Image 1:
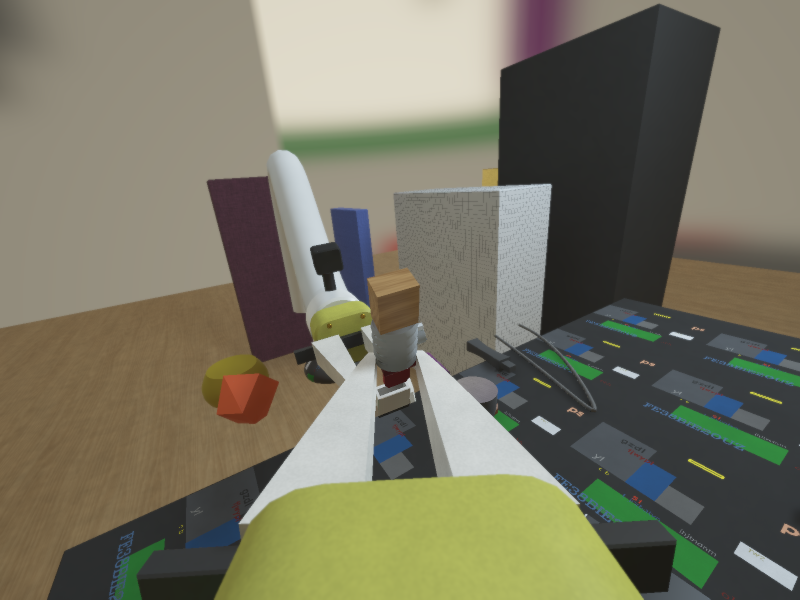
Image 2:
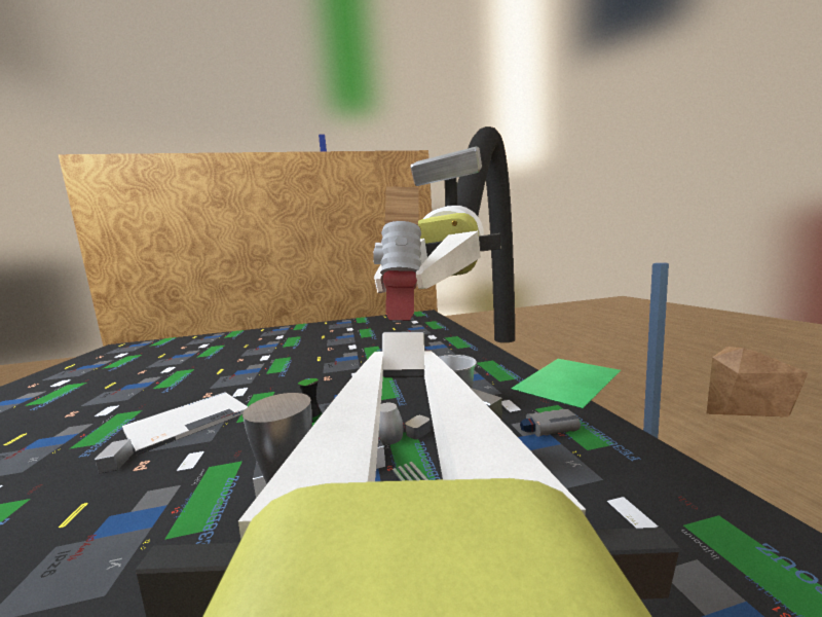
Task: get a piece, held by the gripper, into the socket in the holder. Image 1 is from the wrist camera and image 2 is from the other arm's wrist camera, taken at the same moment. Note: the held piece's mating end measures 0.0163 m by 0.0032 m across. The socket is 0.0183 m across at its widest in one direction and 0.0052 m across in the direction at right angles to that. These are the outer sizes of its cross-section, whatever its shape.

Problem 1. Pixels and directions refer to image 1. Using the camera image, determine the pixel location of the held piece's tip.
(396, 383)
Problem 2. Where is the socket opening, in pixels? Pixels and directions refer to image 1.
(391, 387)
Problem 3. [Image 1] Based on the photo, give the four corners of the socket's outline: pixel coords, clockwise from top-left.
(377, 389), (403, 379), (406, 386), (380, 396)
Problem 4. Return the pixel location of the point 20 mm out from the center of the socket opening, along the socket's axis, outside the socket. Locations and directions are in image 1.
(392, 369)
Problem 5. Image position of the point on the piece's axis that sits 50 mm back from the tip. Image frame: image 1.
(394, 329)
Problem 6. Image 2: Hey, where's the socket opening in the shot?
(403, 333)
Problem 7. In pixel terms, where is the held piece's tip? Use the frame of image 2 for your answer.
(399, 320)
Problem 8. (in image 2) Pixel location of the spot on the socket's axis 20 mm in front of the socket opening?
(402, 299)
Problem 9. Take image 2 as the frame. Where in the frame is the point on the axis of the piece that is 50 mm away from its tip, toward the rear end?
(401, 239)
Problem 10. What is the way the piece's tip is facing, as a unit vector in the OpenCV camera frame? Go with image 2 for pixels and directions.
[-0.01, 0.97, -0.22]
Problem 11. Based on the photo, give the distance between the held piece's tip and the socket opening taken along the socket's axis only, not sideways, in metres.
0.0086 m
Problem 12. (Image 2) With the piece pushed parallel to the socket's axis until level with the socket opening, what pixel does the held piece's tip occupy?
(399, 334)
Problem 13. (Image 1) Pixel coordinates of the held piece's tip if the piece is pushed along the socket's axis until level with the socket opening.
(396, 390)
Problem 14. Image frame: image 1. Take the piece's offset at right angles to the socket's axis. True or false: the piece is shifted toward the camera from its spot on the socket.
True
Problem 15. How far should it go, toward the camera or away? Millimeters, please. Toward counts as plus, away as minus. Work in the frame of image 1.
-2.2 mm
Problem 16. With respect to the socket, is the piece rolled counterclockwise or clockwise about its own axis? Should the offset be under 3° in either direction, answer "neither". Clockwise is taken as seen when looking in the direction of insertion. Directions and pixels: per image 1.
neither
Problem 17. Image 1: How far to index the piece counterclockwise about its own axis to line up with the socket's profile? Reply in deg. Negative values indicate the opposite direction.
1
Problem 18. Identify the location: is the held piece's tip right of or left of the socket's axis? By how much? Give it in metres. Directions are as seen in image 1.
right, 0.0030 m
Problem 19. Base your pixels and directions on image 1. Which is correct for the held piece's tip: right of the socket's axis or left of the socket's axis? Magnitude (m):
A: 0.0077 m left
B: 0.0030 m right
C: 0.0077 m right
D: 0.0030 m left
B
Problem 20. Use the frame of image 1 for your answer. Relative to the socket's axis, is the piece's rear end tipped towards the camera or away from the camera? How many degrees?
0°
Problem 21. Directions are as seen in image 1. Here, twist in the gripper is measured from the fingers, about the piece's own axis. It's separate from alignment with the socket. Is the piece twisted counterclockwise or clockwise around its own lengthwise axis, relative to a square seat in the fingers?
counterclockwise
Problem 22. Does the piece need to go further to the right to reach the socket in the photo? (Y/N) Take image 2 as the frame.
Y
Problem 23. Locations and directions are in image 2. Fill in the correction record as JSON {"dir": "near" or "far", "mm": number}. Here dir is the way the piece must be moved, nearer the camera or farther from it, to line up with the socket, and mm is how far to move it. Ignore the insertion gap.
{"dir": "near", "mm": 3.2}
